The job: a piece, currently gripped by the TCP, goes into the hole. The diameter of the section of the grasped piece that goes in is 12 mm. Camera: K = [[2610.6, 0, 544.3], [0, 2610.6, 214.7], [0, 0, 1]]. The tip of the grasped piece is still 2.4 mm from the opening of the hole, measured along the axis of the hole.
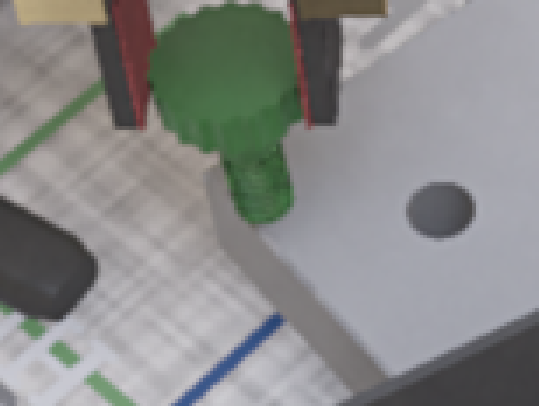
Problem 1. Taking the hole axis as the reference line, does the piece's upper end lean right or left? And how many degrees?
2° left
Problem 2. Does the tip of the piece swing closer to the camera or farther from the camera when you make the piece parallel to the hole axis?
Farther
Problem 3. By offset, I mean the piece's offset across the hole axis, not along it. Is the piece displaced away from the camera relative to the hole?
Yes
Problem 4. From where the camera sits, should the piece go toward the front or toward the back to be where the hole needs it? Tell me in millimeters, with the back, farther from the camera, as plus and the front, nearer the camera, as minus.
-7 mm
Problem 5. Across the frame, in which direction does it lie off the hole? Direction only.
left
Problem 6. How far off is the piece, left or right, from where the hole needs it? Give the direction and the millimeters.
32 mm left
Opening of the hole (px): (441, 209)
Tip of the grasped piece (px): (264, 201)
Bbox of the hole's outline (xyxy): [406, 181, 476, 239]
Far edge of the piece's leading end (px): (261, 178)
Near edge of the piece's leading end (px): (268, 225)
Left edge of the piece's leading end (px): (234, 207)
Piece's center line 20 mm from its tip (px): (246, 133)
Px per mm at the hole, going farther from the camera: 4.4
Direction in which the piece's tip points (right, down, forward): [0.08, 0.61, 0.79]
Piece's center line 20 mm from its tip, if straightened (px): (251, 138)
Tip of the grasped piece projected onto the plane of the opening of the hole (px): (266, 209)
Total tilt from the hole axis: 4°
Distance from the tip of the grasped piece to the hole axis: 33 mm
